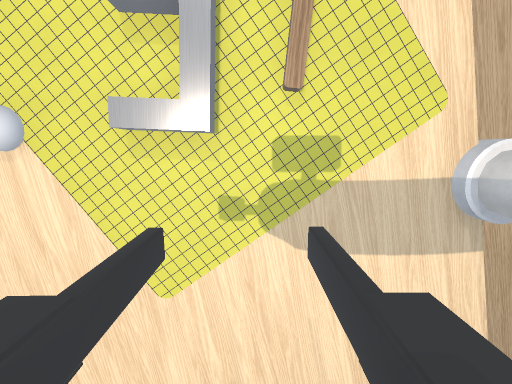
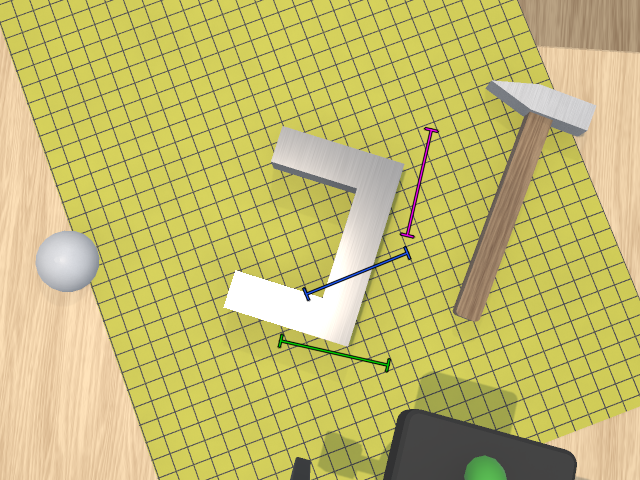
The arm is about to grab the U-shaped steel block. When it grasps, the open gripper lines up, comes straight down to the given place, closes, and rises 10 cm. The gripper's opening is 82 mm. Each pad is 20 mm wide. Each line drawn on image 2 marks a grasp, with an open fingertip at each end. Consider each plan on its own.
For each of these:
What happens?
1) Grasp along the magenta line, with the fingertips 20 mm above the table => The fingers miss it, and close on air.
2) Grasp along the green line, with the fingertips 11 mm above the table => It slips out as the fingers close.
